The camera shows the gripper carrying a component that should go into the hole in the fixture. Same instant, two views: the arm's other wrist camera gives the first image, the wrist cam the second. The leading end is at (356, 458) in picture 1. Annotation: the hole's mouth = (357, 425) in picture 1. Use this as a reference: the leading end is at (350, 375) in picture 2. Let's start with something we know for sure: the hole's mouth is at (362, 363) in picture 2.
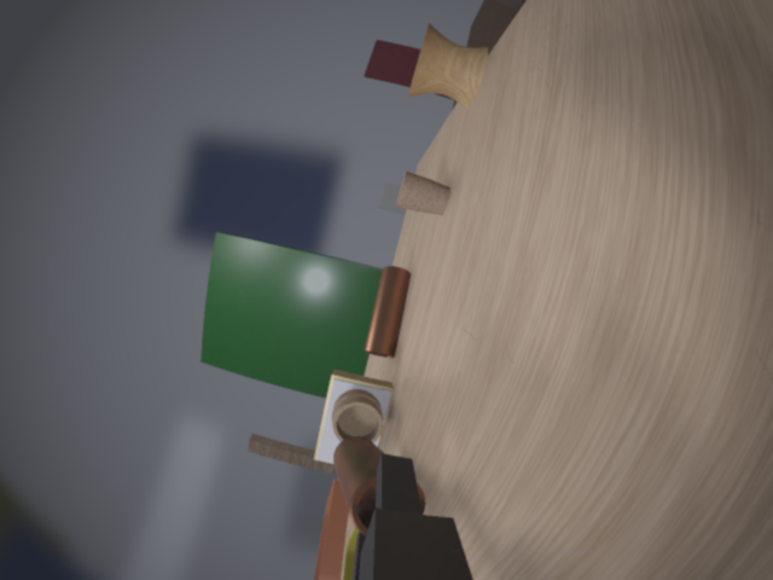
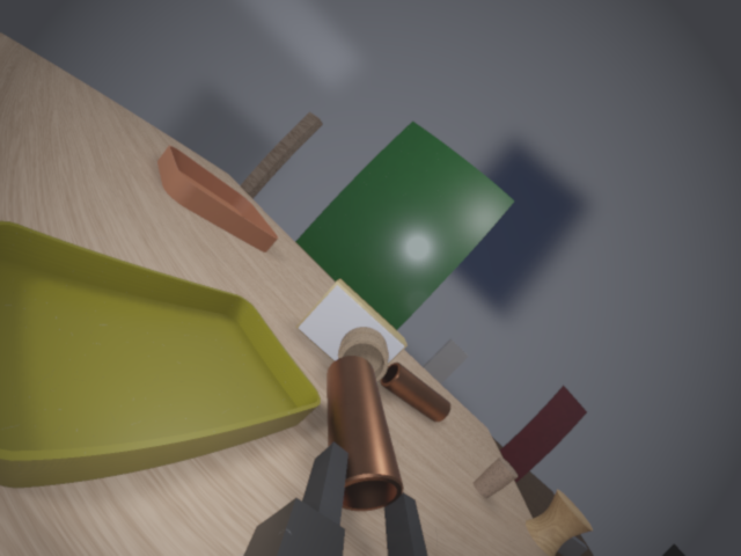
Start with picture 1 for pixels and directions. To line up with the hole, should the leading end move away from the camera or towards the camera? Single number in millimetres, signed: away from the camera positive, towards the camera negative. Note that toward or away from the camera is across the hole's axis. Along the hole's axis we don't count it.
-10
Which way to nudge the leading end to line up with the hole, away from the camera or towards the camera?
Towards
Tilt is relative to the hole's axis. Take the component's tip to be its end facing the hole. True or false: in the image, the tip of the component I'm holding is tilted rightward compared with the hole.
False
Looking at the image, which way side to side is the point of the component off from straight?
Left
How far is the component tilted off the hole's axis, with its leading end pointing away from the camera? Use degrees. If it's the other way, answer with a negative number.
+13
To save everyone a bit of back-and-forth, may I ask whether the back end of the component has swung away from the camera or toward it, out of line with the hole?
Toward
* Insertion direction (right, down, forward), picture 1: [-0.09, 0.04, 1.00]
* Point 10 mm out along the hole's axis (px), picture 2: (362, 367)
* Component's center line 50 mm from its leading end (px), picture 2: (356, 422)
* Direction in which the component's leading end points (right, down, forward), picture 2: [-0.12, -0.32, 0.94]
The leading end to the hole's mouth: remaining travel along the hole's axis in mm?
Can't tell exactly from this far: roughly 19 to 49 mm. A closer look would help.
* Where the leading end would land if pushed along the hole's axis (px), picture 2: (353, 356)
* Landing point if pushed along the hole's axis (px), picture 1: (356, 436)
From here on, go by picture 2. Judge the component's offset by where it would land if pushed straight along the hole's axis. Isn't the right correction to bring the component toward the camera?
No
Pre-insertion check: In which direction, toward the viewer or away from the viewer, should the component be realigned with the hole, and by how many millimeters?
Away from the viewer, 6 mm
